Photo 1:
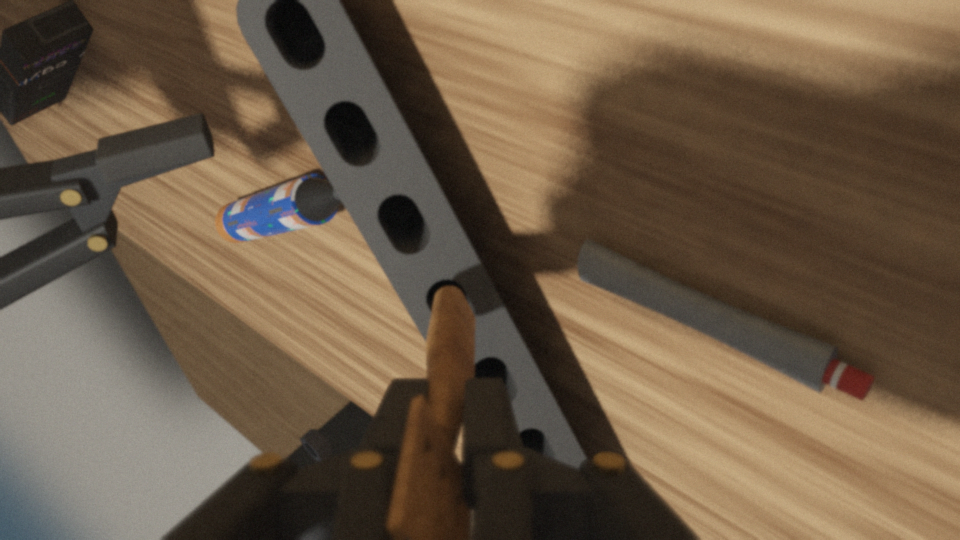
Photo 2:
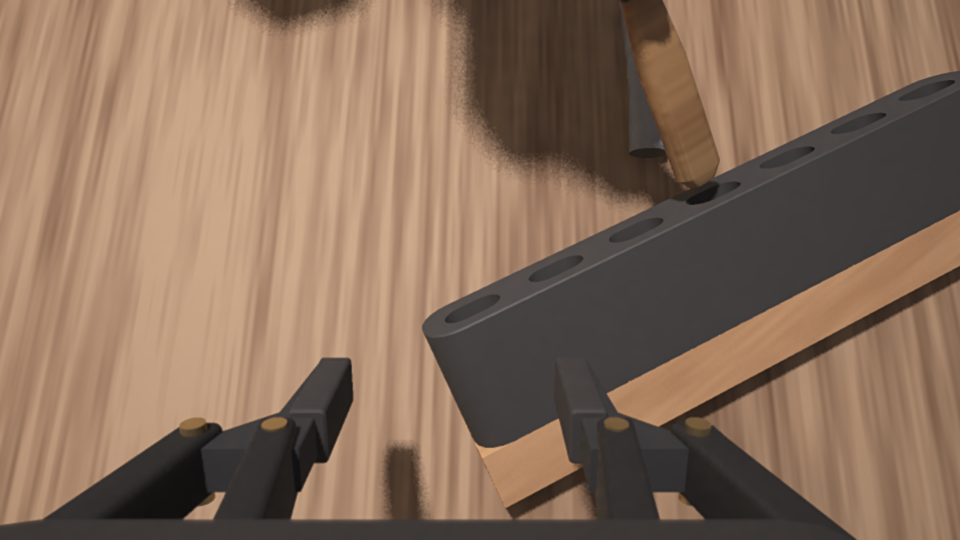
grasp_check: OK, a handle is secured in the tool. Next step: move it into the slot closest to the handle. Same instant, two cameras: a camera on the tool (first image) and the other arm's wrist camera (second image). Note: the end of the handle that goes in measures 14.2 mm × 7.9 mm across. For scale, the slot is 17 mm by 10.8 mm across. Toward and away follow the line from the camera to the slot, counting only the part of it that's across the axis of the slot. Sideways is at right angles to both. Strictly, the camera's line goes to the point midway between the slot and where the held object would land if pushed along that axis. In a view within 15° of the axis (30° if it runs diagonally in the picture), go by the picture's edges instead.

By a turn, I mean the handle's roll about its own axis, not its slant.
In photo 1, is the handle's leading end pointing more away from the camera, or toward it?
away
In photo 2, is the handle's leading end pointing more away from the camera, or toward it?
away
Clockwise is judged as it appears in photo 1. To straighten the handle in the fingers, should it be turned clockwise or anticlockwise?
clockwise
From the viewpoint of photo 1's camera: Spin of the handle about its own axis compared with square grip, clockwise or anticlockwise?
anticlockwise
